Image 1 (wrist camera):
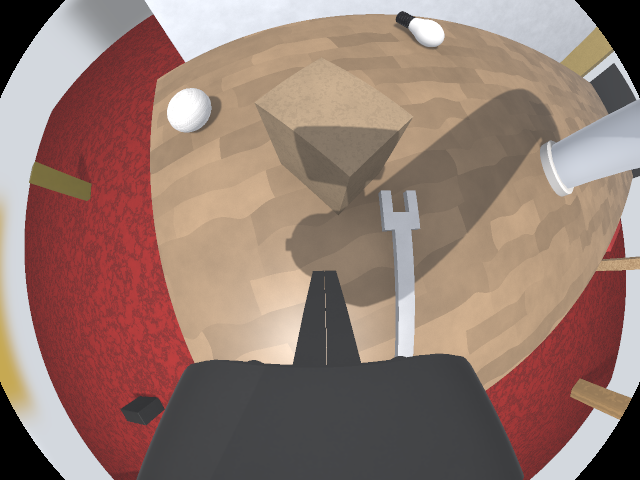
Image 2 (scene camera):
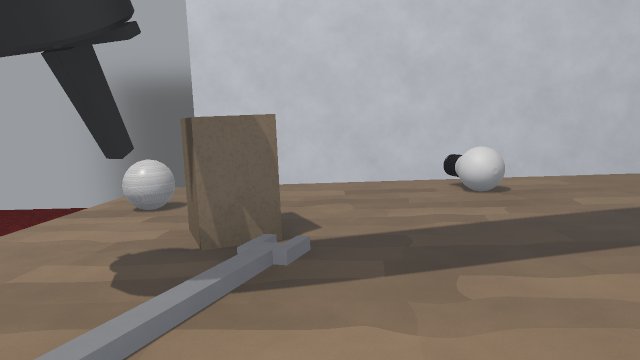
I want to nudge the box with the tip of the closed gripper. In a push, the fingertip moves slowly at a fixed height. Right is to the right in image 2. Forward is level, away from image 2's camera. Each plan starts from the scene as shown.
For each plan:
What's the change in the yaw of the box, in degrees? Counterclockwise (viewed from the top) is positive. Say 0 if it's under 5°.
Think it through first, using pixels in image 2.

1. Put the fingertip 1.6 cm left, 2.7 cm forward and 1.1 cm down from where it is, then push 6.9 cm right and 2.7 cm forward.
Center of mass: (228, 176)
Path: (114, 169) to (231, 161)
Looking along the push, its line passes 3.1 cm right of the center of mass.
Pushing on the right turns it counterclockwise.
Answer: 30

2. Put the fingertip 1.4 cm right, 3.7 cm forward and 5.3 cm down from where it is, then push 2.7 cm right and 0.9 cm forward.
Center of mass: (228, 176)
Path: (173, 229) to (217, 225)
Looking along the push, its line passes 3.5 cm right of the center of mass.
Pushing on the right turns it counterclockwise.
Answer: 17
